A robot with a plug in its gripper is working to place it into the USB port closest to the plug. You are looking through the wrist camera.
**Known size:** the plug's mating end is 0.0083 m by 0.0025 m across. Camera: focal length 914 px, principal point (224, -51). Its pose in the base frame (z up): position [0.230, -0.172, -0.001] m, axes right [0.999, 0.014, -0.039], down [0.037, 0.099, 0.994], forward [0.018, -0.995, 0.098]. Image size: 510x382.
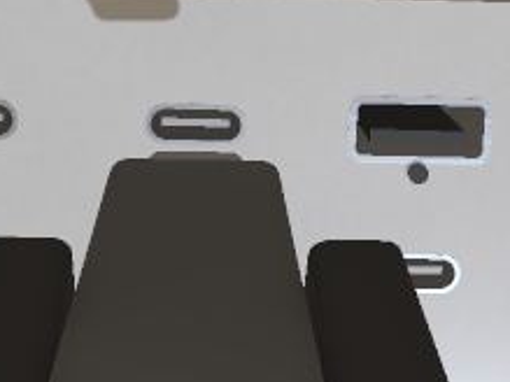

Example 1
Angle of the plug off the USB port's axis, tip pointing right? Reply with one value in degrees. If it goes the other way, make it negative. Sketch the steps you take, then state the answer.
Tip at (195, 164)
30 mm back along its center line: (188, 368)
If it were straight, that would be at (201, 353)
The difference has a component of 13.5 px left
At about 18.89 px/mm, that's 13.5 / 18.89 = 0.7 mm
Its rear end leans asin(0.7 / 30) = 1° that way, so its tip points right
Answer: 1

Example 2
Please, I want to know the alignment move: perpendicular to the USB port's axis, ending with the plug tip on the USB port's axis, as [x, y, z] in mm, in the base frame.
[0.2, 0.0, -0.1]

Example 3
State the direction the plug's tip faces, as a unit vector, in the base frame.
[-0.01, -1.00, -0.03]

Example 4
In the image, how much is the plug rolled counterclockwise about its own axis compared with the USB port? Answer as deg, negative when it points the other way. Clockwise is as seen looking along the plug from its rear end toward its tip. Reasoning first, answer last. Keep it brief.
Across its tip, its midline runs from (147, 163) to (243, 165)
Matched to the USB port, that would run from (147, 163) to (243, 166)
So it's rolled about 1° counterclockwise
Answer: 1

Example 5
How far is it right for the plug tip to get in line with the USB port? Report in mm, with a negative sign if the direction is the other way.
0.2

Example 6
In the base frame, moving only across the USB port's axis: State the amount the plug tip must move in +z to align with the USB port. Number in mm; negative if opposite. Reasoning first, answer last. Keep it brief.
Move right ≈ 0.2 mm, along [1.00, -0.03, -0.07]
Move away from the camera ≈ -0.1 mm, along [0.07, 0.00, 1.00]
z: 0.2 × -0.07 + -0.1 × 1.0 = -0.1 mm
Answer: -0.1

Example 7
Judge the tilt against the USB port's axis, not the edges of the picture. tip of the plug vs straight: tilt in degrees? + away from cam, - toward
-2°

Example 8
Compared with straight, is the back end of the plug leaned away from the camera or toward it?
Away from the camera
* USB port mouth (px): (195, 124)
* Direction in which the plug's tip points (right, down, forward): [-0.02, -0.13, 0.99]
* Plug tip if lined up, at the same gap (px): (197, 163)
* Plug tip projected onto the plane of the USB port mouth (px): (194, 125)
